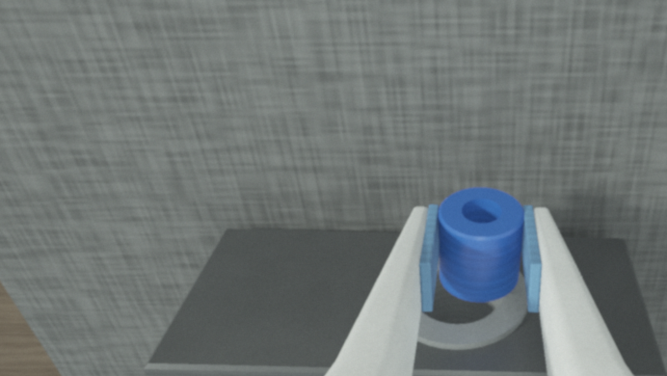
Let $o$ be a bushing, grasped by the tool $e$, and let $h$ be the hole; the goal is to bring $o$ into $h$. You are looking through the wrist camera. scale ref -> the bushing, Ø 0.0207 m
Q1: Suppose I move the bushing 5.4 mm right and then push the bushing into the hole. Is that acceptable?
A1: Not yet. That move goes the wrong way. Tilt the bushing's back end 2 degrees to the far side, pivoting on its leading end. Move the bushing 5.4 mm left. Then guide it straight in.
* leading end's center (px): [479, 273]
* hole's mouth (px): [458, 290]
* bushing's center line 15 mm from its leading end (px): [480, 228]
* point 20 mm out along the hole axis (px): [458, 231]
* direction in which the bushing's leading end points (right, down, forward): [-0.03, 0.78, 0.63]
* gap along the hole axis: 6.8 mm
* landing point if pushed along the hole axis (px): [478, 292]
